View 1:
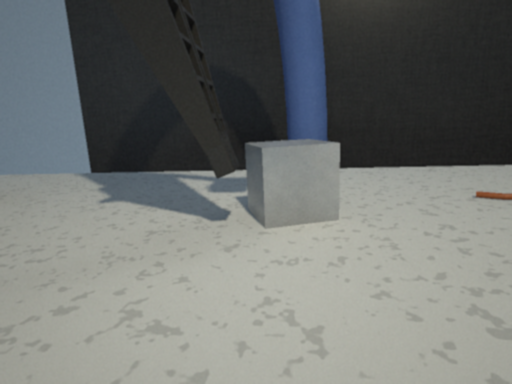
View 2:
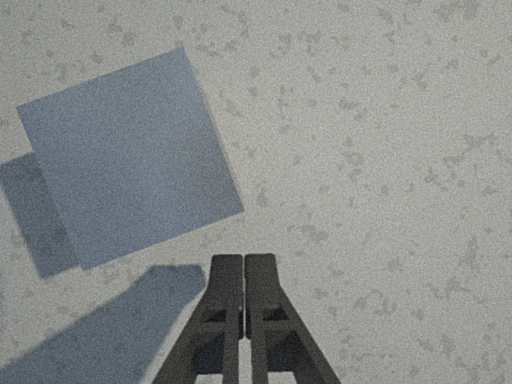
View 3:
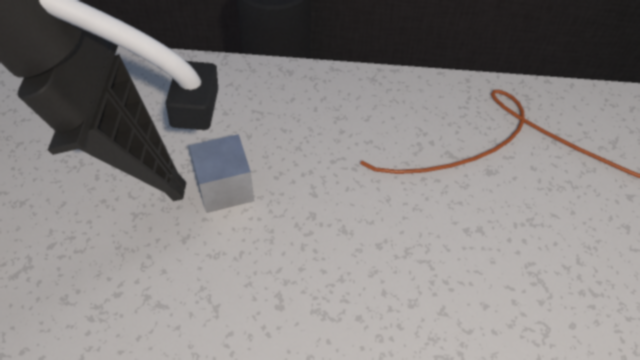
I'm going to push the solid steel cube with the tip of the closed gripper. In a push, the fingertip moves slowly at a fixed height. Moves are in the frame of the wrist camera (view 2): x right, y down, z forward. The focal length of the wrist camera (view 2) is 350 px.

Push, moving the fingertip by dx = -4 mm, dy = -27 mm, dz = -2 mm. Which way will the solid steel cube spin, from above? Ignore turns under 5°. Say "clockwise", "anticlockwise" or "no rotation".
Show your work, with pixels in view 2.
The push goes from [243, 268] to [230, 177].
In view 2, it goes mostly up.
The center of mass is at [154, 162]. Projected to the push's height, it's at [145, 161].
The push's line passes right of the center of mass.
Pushing up, right of the center of mass, turns it counterclockwise.
Answer: anticlockwise

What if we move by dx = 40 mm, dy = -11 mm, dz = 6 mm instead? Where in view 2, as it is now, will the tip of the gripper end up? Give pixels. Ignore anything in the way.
[373, 228]

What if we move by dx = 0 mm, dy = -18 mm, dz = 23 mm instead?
[246, 203]

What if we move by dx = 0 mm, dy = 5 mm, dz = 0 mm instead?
[243, 286]
